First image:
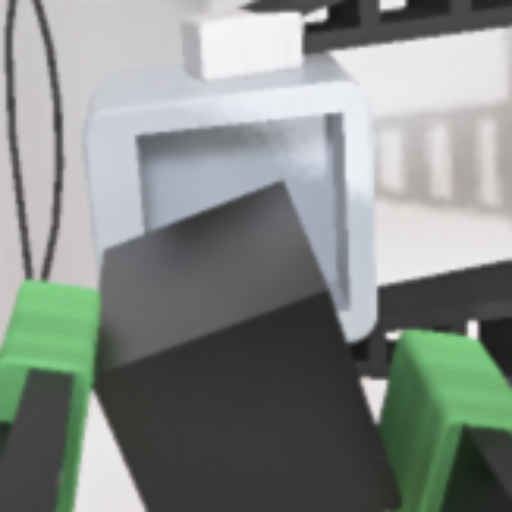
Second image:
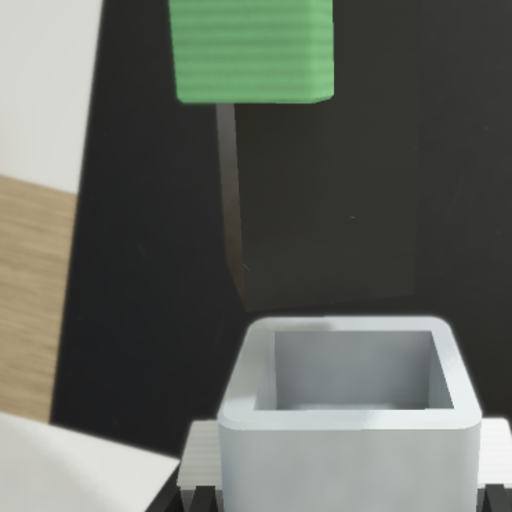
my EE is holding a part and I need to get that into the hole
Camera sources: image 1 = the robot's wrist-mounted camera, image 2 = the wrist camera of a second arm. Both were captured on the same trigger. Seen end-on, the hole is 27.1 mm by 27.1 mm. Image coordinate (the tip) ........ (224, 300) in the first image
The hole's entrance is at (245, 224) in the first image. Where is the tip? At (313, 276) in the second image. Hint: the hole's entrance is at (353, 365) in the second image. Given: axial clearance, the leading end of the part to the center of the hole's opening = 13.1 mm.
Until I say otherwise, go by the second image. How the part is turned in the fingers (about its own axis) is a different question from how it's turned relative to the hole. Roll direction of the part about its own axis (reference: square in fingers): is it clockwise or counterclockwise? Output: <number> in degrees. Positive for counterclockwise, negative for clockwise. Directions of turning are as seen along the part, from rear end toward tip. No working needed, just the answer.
29
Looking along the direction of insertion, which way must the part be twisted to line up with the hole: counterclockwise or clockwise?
clockwise
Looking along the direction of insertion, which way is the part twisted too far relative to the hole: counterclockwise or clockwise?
counterclockwise
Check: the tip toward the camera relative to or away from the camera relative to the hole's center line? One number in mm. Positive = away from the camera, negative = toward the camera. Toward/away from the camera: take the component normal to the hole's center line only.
4.0
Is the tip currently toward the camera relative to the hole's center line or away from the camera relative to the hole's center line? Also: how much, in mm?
away, 4.0 mm
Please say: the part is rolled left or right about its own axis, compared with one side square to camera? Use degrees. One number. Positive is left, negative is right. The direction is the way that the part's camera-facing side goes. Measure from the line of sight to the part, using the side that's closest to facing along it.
-13
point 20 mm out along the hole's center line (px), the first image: (255, 266)
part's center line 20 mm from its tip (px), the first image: (233, 354)
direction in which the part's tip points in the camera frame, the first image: [0.08, -0.41, 0.91]
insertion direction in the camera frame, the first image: [0.08, -0.41, 0.91]
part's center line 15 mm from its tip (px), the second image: (310, 179)
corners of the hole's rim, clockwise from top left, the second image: (273, 331), (431, 330), (454, 409), (253, 410)
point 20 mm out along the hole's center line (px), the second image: (352, 239)
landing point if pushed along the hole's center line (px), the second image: (314, 355)
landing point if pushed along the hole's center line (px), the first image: (219, 270)
